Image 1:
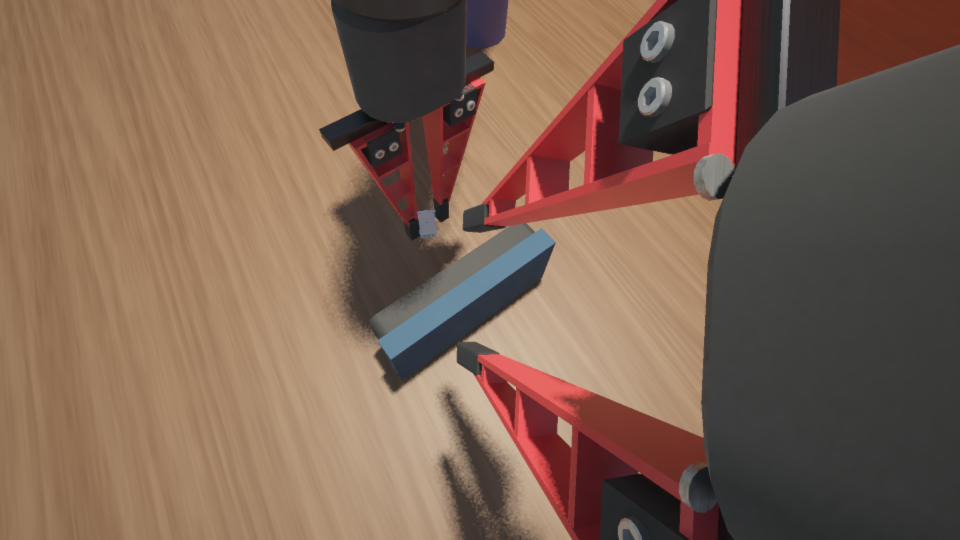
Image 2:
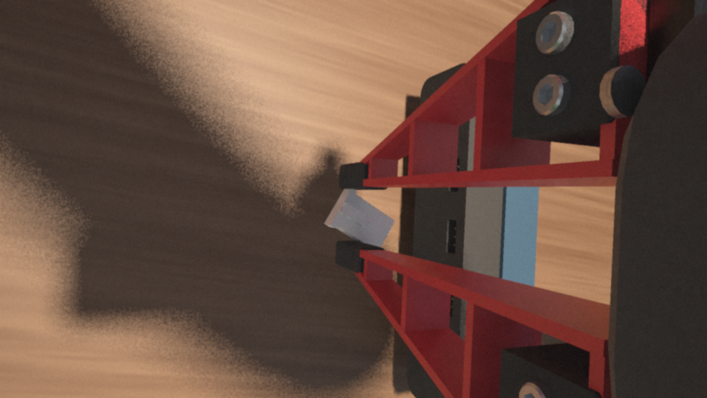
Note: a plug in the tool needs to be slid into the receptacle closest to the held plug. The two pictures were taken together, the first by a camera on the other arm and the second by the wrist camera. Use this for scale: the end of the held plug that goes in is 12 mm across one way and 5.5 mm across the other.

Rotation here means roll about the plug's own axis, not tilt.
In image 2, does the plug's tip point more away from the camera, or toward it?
Away
